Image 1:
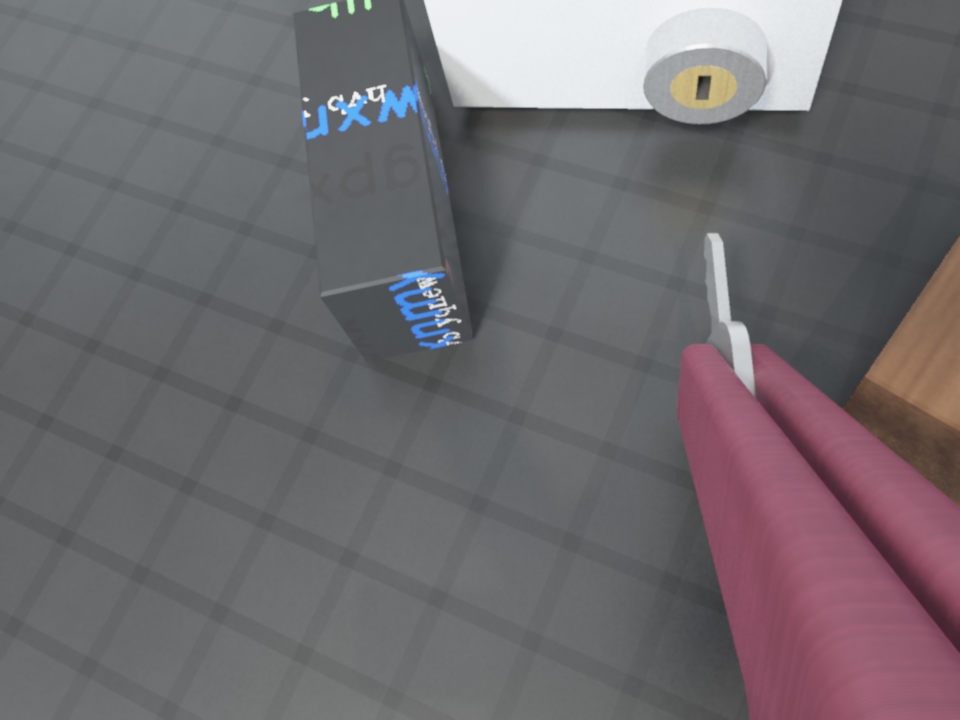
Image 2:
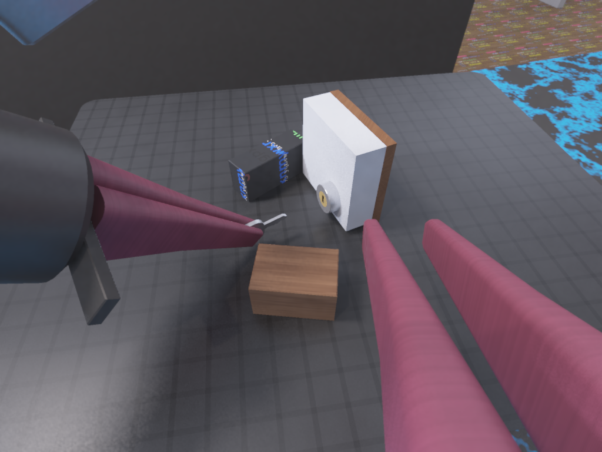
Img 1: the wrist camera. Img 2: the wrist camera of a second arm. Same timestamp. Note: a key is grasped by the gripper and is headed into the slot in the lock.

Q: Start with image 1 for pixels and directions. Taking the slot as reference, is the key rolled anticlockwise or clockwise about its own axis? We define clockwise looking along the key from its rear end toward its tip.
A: clockwise
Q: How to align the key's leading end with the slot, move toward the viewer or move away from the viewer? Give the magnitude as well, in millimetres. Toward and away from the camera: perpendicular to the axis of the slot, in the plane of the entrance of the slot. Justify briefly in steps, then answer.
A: Image 1: tip at (711, 236), slot at (703, 87)
Image 2: tip at (286, 215), slot at (323, 199)
Let g be the gap along the axis, d the offset away from image 1's camera, and s the offset to the right in image 1
s ≈ 2.7 mm
In image 1 it looks 26.3 mm out along the axis: 0.78 g + 0.63 d - 0.01 s = 26.3
In image 2 it looks 3.1 mm across the axis (down is positive): 0.72 d + 0.7 s = 3.1
Solving: g = 32.4 mm, d = 1.7 mm
So: 1.7 mm toward
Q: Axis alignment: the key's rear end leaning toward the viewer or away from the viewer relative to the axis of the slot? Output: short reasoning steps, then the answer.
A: Tip at (711, 236)
20 mm back along its center line: (721, 336)
If it were straight, that would be at (707, 334)
The difference has a component of 2.4 px away from the viewer
At about 2.3 px/mm, that's 2.4 / 2.3 = 1.0 mm
Its rear end leans asin(1.0 / 20) = 3° that way, so its tip points toward the viewer
So: away
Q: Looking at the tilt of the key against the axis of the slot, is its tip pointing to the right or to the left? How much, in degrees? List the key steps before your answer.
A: Tip at (711, 236)
20 mm back along its center line: (721, 336)
If it were straight, that would be at (707, 334)
The difference has a component of 14.0 px to the right
At about 5.83 px/mm, that's 14.0 / 5.83 = 2.4 mm
Its rear end leans asin(2.4 / 20) = 7° that way, so its tip points to the left
So: 7 degrees left
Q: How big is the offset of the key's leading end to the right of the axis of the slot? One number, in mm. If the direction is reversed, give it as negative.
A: 2.7
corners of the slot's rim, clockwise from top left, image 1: (698, 75), (711, 75), (708, 100), (695, 99)
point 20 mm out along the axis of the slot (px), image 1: (699, 173)
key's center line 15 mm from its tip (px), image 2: (268, 224)
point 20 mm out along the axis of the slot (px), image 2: (299, 206)
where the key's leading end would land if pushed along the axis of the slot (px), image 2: (324, 202)
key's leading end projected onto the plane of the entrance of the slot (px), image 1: (717, 93)
